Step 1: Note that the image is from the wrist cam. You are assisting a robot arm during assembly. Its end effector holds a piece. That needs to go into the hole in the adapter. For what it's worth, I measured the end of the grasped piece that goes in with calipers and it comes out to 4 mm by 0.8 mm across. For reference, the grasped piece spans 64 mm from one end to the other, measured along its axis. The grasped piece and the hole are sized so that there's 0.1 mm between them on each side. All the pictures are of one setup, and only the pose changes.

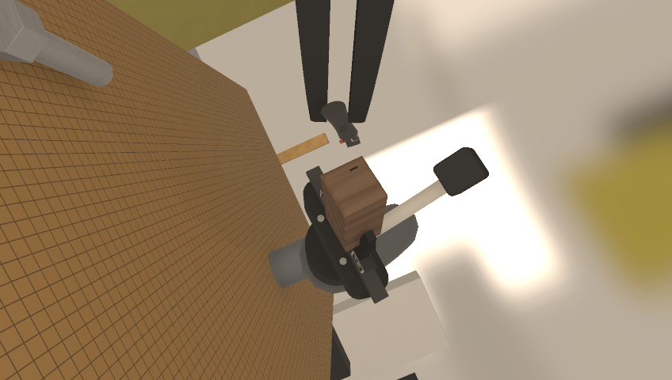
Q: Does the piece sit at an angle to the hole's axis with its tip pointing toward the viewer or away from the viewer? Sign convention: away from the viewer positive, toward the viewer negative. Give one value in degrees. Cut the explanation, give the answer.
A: 23
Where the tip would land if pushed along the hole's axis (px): (354, 158)
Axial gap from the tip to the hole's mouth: 13 mm

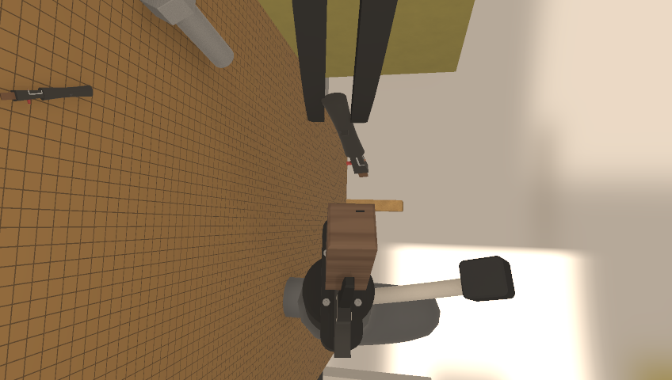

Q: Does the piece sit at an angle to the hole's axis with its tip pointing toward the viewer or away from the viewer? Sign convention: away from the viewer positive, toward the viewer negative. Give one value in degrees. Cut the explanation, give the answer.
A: 17
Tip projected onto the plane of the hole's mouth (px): (359, 201)
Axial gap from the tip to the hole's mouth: 21 mm

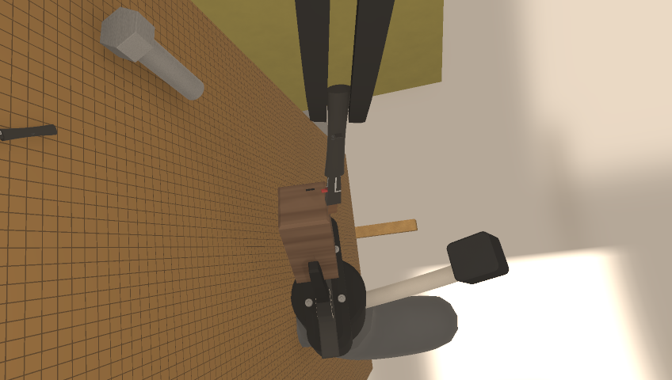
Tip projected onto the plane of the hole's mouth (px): (333, 220)
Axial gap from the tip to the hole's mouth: 6 mm
